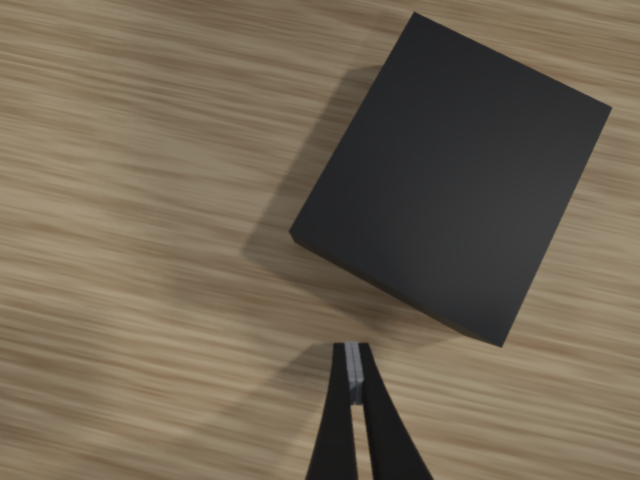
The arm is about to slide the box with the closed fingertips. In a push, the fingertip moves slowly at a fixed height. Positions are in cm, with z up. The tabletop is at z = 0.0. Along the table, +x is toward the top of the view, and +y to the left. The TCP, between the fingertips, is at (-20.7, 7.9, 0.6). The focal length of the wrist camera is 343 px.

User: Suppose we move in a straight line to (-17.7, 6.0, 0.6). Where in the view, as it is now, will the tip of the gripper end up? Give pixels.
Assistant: (406, 258)

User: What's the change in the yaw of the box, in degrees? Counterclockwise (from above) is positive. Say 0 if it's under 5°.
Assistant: 0

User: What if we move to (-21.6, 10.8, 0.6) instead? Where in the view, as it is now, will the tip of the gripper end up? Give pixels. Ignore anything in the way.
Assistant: (261, 379)
